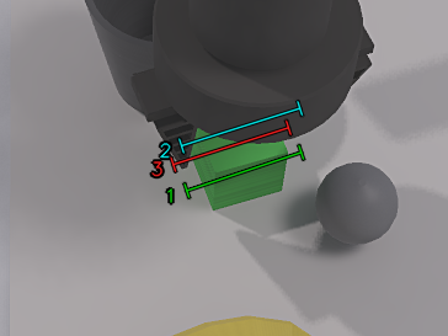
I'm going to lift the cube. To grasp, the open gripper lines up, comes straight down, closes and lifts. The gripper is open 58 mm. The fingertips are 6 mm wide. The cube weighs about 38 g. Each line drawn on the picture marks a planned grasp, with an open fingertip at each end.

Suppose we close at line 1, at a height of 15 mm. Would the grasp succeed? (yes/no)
yes
